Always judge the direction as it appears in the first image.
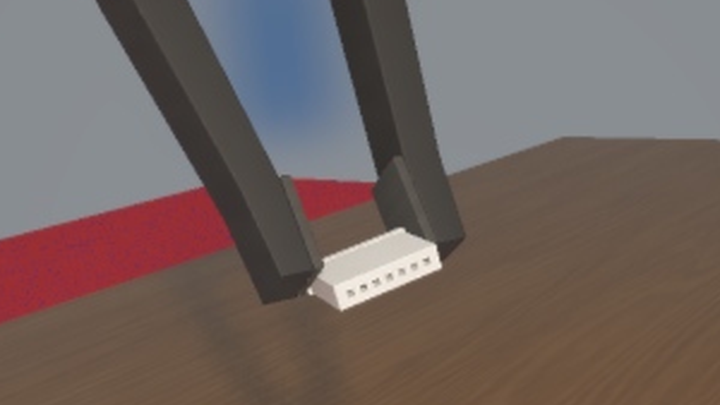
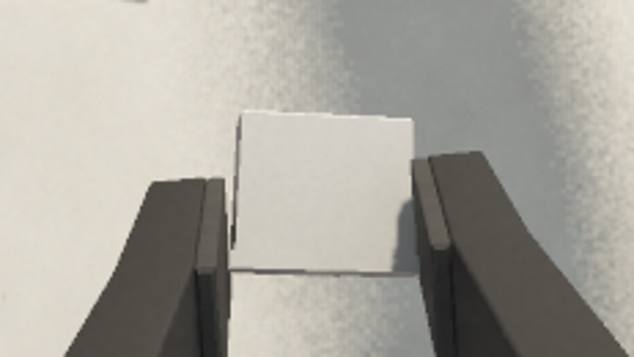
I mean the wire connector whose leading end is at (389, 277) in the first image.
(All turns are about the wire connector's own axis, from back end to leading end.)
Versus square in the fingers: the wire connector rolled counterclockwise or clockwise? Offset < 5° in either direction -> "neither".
Counterclockwise
